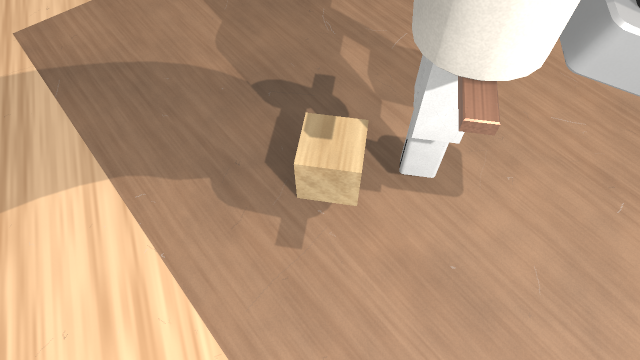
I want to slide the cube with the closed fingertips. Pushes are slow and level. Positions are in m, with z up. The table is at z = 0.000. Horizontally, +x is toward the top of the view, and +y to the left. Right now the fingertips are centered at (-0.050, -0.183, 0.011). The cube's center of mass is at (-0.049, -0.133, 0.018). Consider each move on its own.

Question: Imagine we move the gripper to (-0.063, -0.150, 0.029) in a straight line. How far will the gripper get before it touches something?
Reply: About 0.028 m

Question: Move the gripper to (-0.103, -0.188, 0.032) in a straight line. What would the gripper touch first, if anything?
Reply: Nothing

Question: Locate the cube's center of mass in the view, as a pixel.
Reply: (331, 160)

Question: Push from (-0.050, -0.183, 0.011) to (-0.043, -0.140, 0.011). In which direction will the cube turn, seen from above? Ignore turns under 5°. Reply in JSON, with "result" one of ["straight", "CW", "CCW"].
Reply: {"result": "CCW"}

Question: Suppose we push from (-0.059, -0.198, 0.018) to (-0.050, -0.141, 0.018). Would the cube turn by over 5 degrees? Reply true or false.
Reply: false

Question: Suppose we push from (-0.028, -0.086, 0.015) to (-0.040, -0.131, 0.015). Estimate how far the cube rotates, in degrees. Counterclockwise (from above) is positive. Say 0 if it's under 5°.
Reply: -26

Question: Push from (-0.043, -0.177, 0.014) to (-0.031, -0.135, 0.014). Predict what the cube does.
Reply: It slides, and turns counterclockwise by about 50° (seen from above).

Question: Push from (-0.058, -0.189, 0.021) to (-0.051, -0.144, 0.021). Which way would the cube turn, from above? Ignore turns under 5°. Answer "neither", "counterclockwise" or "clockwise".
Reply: neither

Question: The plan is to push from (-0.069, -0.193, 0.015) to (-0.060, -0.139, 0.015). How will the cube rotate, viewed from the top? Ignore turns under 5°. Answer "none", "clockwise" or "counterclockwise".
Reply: clockwise

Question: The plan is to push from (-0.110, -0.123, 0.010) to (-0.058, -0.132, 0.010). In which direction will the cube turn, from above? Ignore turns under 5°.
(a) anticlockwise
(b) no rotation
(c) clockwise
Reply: b
